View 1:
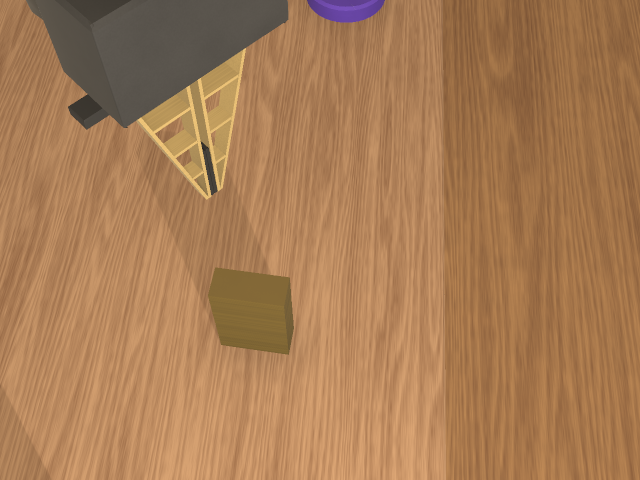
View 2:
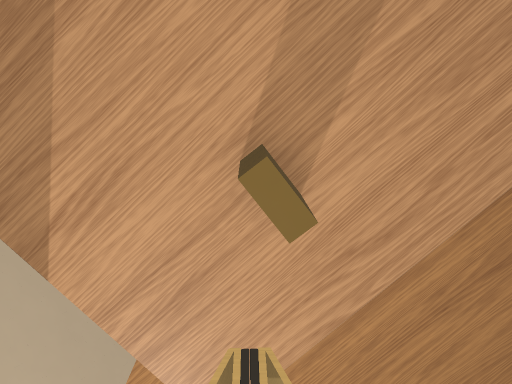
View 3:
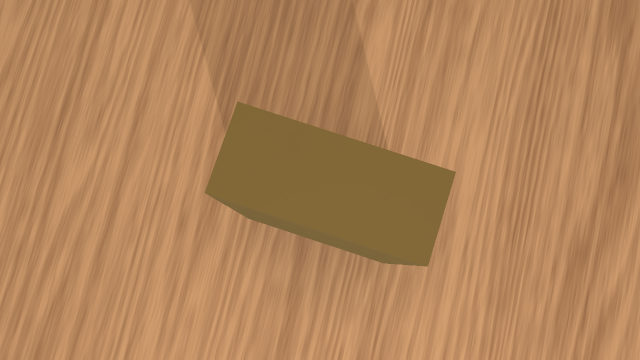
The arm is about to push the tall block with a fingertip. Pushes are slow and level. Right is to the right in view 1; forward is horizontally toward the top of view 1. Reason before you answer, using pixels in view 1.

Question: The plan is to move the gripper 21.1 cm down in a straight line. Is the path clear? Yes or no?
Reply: Path of the gripper's tip: (209, 189) to (242, 341)
Height above the table: 24.6 cm to 3.6 cm
After 16.4 cm, a finger hits the tall block at (240, 300).
Answer: No
